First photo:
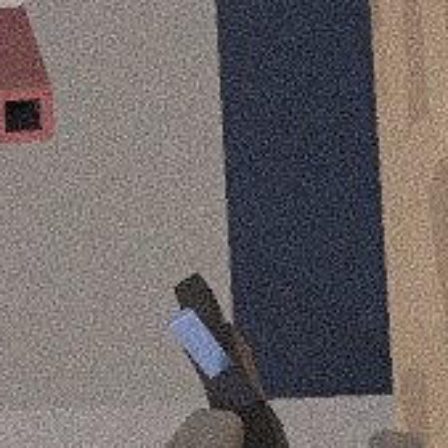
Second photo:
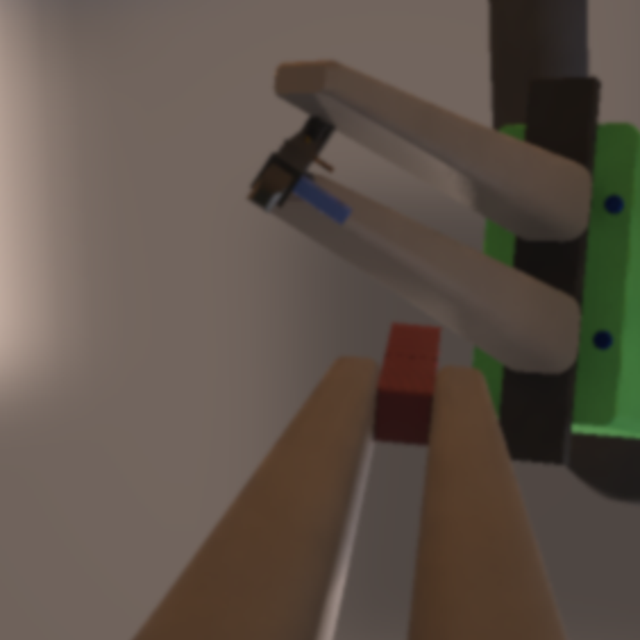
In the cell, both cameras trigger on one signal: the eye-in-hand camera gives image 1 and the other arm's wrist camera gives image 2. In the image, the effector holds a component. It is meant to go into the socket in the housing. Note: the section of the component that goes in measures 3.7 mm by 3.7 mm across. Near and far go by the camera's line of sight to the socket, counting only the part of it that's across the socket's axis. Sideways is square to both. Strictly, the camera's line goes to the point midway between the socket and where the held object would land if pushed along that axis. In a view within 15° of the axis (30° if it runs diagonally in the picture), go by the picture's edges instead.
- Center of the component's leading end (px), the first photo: [190, 283]
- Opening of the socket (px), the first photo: [22, 115]
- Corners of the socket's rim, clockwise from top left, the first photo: [3, 101], [40, 98], [42, 129], [5, 133]
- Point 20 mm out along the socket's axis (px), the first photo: [55, 220]
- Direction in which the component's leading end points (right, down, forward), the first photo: [-0.30, -0.65, 0.70]
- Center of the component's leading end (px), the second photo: [262, 197]
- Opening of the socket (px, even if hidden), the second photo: [414, 348]
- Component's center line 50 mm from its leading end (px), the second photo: [310, 140]
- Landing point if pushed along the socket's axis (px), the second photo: [256, 204]
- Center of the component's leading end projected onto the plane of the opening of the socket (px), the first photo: [181, 261]

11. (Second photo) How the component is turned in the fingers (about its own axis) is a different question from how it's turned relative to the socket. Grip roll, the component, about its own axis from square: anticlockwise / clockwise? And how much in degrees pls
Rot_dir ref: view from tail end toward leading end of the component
Anticlockwise, 29.8°

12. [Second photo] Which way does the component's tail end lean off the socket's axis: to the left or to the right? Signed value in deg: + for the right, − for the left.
0.0

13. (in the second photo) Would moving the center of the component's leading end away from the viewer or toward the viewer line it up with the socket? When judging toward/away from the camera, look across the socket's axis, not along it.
Away

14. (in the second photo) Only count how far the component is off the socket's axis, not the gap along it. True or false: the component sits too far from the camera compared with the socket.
False

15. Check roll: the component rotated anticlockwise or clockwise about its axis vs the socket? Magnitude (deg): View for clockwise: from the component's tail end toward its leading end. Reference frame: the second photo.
Anticlockwise, 29.9°

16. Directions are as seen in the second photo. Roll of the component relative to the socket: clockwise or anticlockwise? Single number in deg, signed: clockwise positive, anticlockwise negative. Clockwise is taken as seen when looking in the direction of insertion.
-29.9

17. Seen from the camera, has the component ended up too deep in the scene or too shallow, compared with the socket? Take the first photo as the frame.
Too deep

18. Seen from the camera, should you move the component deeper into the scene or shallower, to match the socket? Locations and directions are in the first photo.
Shallower
